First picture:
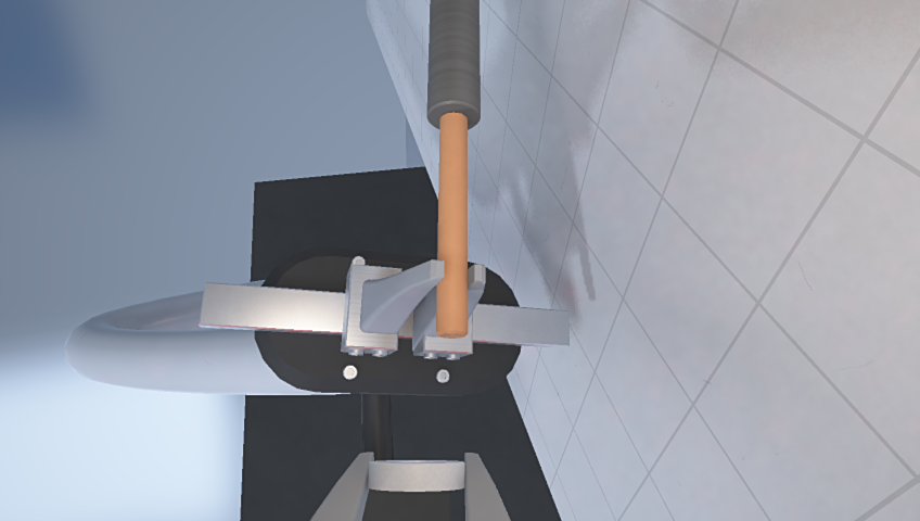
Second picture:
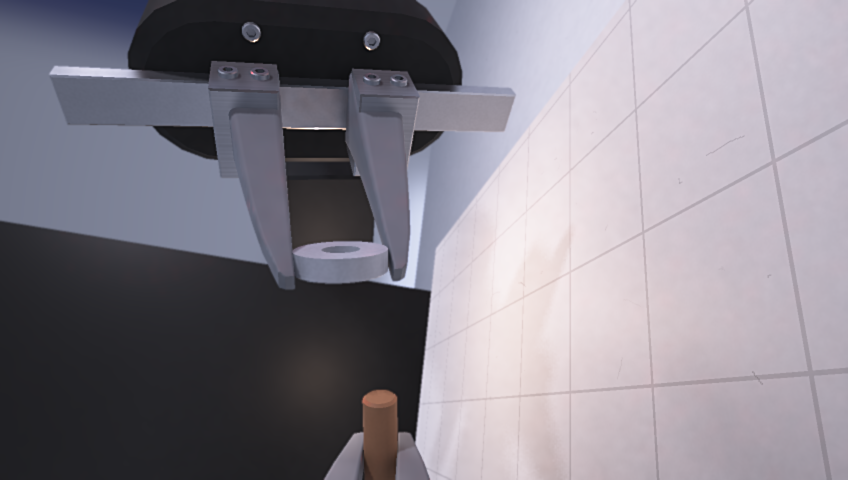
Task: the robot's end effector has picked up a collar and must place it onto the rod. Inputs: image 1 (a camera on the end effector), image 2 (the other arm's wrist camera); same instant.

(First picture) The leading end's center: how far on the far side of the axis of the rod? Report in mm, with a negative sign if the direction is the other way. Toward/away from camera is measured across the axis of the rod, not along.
-4.6
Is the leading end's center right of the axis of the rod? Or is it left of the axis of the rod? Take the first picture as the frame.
Left
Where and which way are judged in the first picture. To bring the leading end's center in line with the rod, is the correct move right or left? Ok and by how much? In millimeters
Right, 7.3 mm
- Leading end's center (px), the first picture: [417, 461]
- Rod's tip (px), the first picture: [451, 336]
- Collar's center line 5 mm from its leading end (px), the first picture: [416, 487]
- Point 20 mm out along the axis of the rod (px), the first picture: [451, 423]
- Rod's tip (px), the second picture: [379, 396]
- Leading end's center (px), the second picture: [341, 271]
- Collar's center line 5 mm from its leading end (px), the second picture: [340, 249]
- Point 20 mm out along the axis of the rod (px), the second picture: [378, 310]
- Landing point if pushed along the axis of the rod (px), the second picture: [344, 391]
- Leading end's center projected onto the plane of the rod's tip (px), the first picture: [421, 332]
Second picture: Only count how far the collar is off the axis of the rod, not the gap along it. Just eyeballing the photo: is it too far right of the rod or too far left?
It's too far left.
